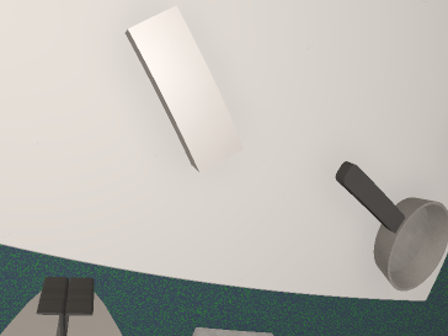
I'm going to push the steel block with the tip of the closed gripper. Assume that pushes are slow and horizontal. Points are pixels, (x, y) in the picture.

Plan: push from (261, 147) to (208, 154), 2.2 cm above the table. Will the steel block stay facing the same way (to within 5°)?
No.

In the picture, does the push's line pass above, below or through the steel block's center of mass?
Below it

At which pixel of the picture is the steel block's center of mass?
(185, 89)

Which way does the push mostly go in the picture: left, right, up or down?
left
